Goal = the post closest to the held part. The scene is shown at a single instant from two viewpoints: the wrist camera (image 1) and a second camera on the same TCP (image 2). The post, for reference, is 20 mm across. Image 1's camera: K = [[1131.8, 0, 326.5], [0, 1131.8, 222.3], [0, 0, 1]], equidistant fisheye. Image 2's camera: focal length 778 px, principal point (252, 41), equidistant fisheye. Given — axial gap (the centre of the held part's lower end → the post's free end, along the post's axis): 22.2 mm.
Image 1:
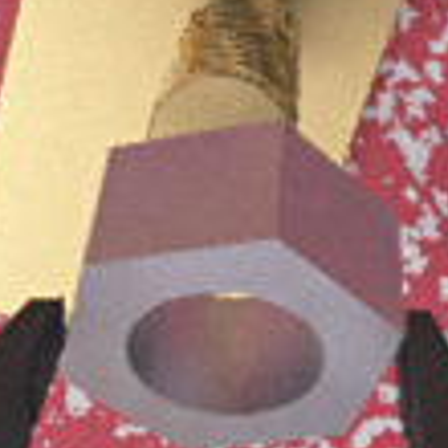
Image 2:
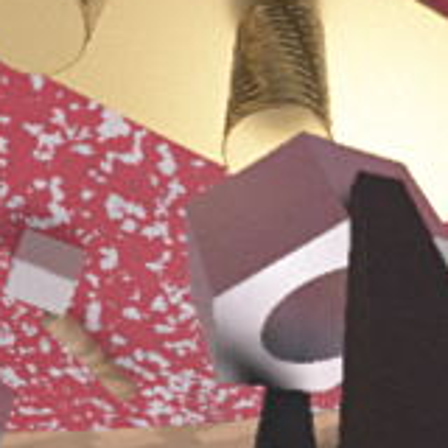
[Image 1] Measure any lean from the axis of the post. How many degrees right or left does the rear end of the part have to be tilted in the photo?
3° left.

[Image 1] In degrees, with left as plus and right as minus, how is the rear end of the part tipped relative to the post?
-3°

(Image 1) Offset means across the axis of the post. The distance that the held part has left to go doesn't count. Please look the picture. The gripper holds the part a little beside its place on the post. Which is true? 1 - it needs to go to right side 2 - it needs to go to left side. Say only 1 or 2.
2

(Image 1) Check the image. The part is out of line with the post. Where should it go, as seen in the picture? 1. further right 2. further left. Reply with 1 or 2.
2

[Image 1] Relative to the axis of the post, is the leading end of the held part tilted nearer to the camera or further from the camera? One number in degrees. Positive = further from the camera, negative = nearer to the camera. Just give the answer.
-18

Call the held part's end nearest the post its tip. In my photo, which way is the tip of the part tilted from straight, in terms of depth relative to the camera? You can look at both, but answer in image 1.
Toward the camera

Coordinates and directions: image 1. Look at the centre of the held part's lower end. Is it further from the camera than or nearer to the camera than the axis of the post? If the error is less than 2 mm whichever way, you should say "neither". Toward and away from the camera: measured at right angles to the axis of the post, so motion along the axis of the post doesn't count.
neither

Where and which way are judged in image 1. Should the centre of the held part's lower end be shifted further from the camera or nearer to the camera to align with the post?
nearer
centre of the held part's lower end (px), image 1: (235, 237)
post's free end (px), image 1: (220, 143)
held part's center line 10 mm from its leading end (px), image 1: (229, 305)
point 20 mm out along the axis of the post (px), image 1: (206, 212)
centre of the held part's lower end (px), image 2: (295, 228)
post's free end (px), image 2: (278, 153)
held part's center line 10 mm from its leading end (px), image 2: (318, 278)
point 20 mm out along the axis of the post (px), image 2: (276, 232)
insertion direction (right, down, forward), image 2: [0.04, -0.47, 0.88]
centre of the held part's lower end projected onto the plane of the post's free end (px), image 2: (294, 139)
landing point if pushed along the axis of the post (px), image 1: (247, 157)

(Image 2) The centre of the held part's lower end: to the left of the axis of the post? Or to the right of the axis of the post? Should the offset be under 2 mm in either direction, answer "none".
right

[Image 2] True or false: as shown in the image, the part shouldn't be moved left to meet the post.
False
